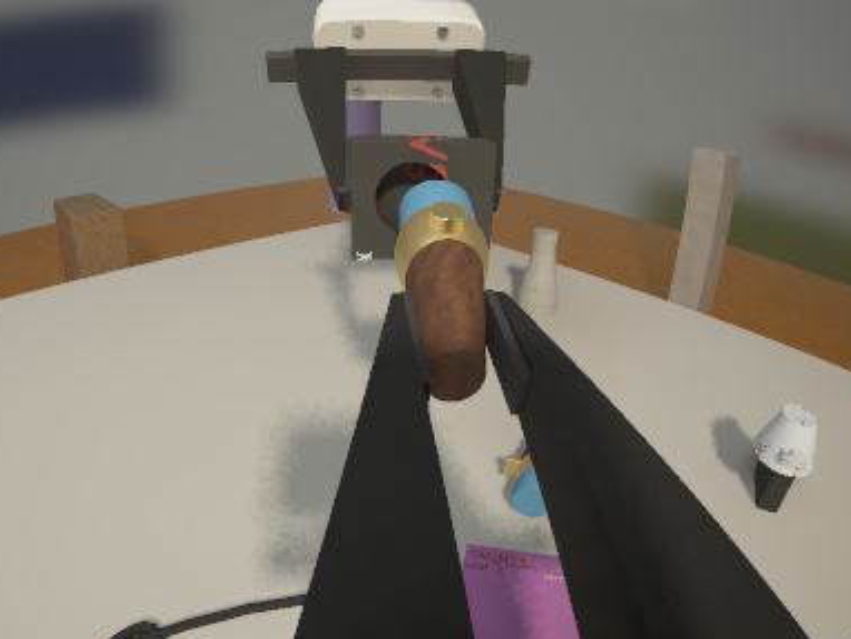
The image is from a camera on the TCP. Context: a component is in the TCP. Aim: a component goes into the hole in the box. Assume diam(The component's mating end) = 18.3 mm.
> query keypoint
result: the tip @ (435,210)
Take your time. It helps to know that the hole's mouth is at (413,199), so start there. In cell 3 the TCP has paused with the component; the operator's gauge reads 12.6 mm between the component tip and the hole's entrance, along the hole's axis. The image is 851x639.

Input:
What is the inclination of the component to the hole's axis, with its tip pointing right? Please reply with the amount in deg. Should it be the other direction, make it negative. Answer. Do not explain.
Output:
1
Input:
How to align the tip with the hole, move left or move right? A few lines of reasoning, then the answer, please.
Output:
Tip at (435,210), hole at (413,199)
Gap along the axis ≈ 12.6 mm
Pushed straight in, it lands at (430,199)
Its miss has a component of 17.2 px right
Scale that way ≈ 3.63 px/mm
Offset = 17.2 / 3.63 = 4.7 mm
=> left
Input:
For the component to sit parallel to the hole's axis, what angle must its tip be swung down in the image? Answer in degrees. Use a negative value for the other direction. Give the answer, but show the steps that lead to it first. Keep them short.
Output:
Tip at (435,210)
50 mm back along its center line: (452,356)
If it were straight, that would be at (469,282)
The difference has a component of 80.2 px down in the image
At about 5.27 px/mm, that's 80.2 / 5.27 = 15.2 mm
Its back end leans asin(15.2 / 50) = 18° that way, so its tip points up in the image
=> 18
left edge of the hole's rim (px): (375,198)
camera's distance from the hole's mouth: 14.9 cm
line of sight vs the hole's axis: 13°
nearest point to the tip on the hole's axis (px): (416,210)
